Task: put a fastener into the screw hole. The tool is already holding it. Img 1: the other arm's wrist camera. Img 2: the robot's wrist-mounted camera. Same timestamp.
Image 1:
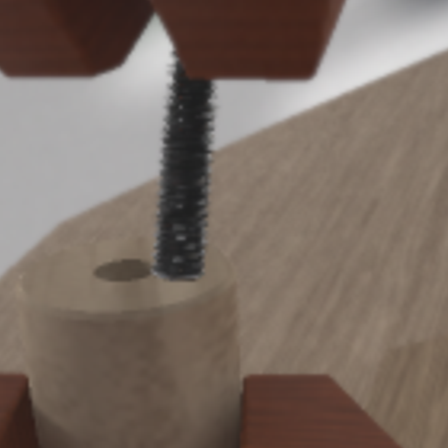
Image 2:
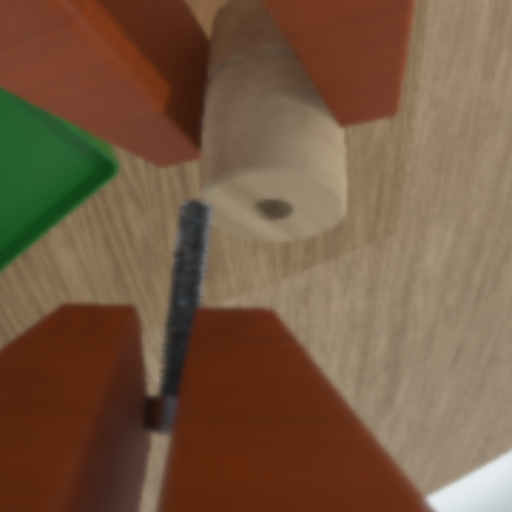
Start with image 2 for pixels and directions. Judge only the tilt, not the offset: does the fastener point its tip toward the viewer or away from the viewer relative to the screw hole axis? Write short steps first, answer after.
Tip at (196, 205)
10 mm back along its center line: (183, 315)
If it were straight, that would be at (189, 311)
The difference has a component of 5.6 px away from the viewer
At about 4.26 px/mm, that's 5.6 / 4.26 = 1.3 mm
Its back end leans asin(1.3 / 10) = 7° that way, so its tip points toward the viewer
Answer: toward
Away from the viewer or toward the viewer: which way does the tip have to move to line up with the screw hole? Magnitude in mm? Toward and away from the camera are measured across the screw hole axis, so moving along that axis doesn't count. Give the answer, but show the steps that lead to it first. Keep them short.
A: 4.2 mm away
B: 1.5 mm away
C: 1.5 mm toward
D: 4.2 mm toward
Image 2: tip at (196, 205), screw hole at (272, 209)
Image 1: tip at (177, 274), screw hole at (125, 270)
Let g be the gap along the axis, d the offset away from image 2's camera, and s the offset to the right in image 2
s ≈ -6.9 mm
In image 2 it looks -0.3 mm out along the axis: 0.88 g + 0.48 d + 0.03 s = -0.3
In image 1 it looks 2.9 mm across the axis (right is positive): 0.61 d - 0.79 s = 2.9
Solving: g = 2.2 mm, d = -4.2 mm
Answer: A
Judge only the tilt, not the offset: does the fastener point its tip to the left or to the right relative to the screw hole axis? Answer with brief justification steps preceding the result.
Tip at (196, 205)
10 mm back along its center line: (183, 315)
If it were straight, that would be at (189, 311)
The difference has a component of 7.2 px to the left
At about 12.04 px/mm, that's 7.2 / 12.04 = 0.6 mm
Its back end leans asin(0.6 / 10) = 3° that way, so its tip points to the right
Answer: right
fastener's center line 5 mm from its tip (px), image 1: (184, 184)
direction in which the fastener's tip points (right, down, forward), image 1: [-0.09, 0.97, 0.24]
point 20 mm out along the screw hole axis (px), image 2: (269, 418)
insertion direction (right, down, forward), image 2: [0.01, -0.87, 0.50]
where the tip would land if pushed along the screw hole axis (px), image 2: (198, 183)
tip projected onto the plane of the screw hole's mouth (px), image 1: (180, 312)
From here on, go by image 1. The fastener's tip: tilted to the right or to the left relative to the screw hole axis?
left
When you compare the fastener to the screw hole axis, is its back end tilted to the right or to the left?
right
